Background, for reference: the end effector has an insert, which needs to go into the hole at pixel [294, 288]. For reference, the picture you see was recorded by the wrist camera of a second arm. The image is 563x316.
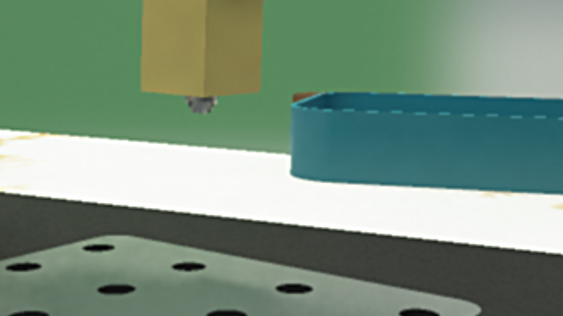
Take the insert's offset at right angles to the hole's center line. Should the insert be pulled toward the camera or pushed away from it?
pulled

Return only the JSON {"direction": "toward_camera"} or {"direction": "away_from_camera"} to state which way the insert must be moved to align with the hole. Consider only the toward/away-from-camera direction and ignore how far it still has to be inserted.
{"direction": "toward_camera"}

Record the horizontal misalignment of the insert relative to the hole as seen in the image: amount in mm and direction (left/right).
26.3 mm left
